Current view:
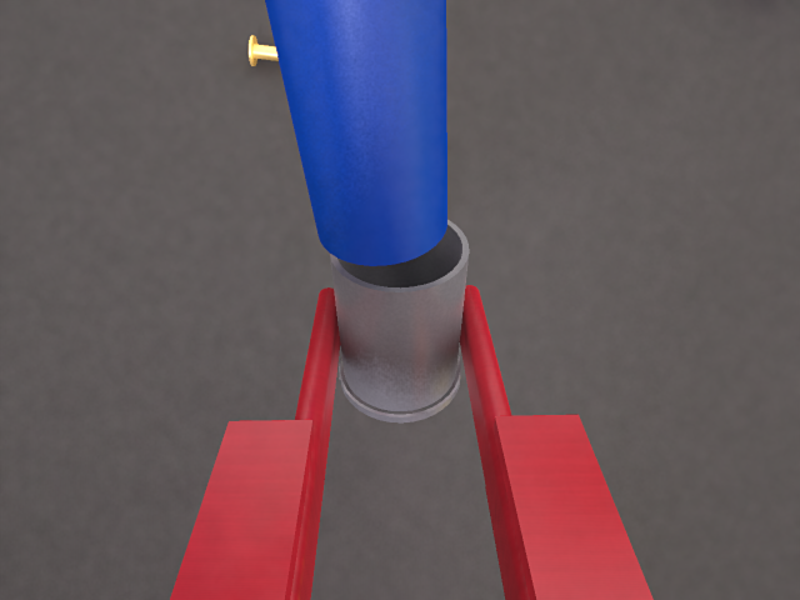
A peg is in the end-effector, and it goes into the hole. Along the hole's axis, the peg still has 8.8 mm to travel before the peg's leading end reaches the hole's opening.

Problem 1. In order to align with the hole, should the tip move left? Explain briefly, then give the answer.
Tip at (382,223), hole at (399,246)
Gap along the axis ≈ 8.8 mm
Pushed straight in, it lands at (383,255)
Its miss has a component of 15.8 px left
Scale that way ≈ 4.29 px/mm
Offset = 15.8 / 4.29 = 3.7 mm
Final answer: no

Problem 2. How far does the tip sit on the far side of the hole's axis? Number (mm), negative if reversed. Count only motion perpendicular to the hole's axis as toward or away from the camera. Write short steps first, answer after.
Tip at (382,223), hole at (399,246)
Gap along the axis ≈ 8.8 mm
Pushed straight in, it lands at (383,255)
Its miss has a component of 8.7 px to the near side
Scale that way ≈ 2.6 px/mm
Offset = 8.7 / 2.6 = 3.3 mm
Final answer: -3.3

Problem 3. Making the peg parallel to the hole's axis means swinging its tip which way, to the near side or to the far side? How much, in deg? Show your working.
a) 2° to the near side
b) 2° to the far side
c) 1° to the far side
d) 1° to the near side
If it were straight, the peg would be seen about 56° from end-on
It's seen about 54° from end-on
Its tail end leans 56 - 54 = 2° to the near side, so its tip points to the far side
Final answer: a

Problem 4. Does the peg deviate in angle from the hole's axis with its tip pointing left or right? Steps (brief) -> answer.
Tip at (382,223)
30 mm back along its center line: (366,86)
If it were straight, that would be at (377,83)
The difference has a component of 10.9 px left
At about 5.58 px/mm, that's 10.9 / 5.58 = 2.0 mm
Its tail end leans asin(2.0 / 30) = 4° that way, so its tip points right
Final answer: right

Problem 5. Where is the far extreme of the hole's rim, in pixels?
(397,211)

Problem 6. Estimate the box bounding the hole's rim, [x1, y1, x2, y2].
[335, 211, 462, 287]

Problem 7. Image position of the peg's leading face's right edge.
(447,218)

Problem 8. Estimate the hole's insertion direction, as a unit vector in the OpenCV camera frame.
[0.01, 0.73, 0.69]

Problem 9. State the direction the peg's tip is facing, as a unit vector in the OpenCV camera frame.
[0.07, 0.70, 0.71]

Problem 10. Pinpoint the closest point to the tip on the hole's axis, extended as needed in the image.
(398,214)
